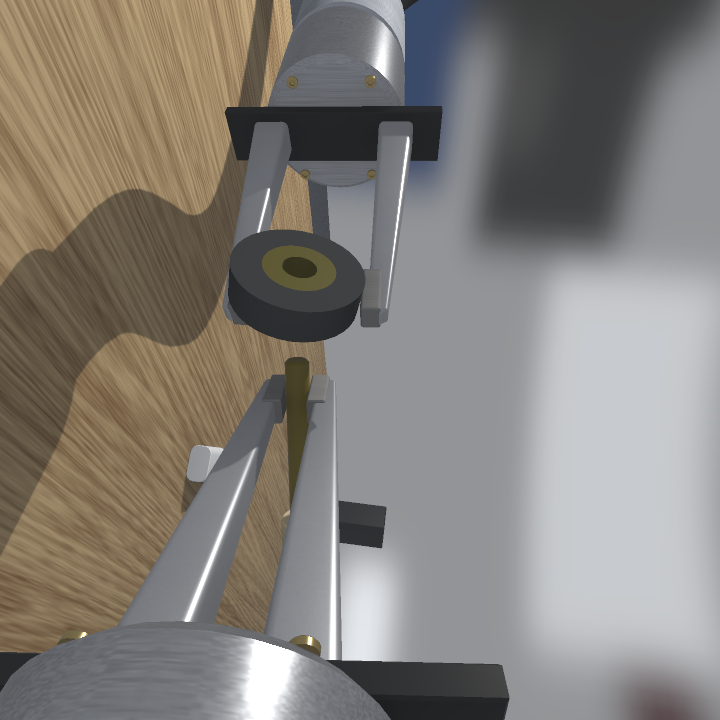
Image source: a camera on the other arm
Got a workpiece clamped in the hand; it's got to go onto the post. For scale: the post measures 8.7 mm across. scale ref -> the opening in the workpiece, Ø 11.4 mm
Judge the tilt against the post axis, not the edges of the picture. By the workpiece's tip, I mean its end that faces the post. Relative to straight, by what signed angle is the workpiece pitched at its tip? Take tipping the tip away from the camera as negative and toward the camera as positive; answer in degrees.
-30°

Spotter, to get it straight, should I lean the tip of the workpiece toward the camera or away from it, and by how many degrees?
Toward the camera, 30°

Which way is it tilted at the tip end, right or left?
left

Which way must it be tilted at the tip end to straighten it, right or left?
right

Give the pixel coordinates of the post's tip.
[296, 359]

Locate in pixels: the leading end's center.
[294, 299]

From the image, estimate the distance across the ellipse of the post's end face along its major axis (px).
19 px

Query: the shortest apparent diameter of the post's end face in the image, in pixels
5 px

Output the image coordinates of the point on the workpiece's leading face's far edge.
[298, 262]

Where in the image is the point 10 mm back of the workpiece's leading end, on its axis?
[298, 275]

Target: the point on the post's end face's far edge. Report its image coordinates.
[296, 356]

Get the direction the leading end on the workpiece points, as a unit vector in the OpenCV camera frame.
[-0.23, 0.69, 0.68]

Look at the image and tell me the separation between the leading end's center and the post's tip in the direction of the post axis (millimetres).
21.9 mm

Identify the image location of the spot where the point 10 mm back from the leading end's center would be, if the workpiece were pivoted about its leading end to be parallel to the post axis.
[293, 269]

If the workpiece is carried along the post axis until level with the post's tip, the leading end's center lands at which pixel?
[295, 360]
